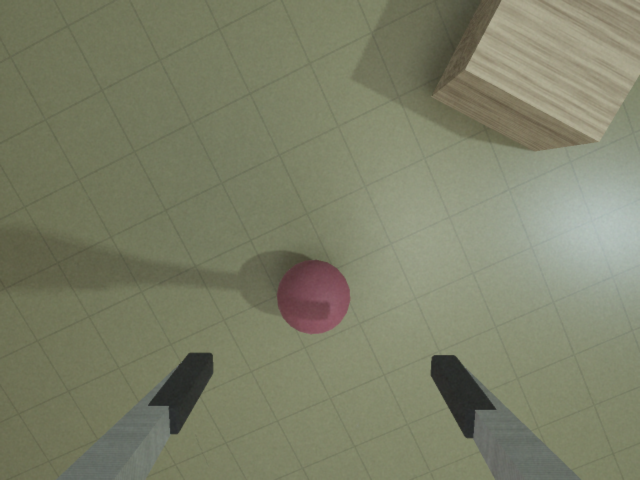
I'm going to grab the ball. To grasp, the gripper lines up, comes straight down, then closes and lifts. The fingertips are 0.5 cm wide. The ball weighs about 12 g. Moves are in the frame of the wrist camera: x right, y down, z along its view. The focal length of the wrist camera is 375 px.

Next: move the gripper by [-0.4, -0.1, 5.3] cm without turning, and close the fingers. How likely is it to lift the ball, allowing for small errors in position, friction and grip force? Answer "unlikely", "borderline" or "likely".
borderline

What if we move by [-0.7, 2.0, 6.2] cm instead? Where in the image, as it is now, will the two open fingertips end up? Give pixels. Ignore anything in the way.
[235, 362] and [377, 363]

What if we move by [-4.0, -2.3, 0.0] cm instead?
[85, 290] and [301, 292]
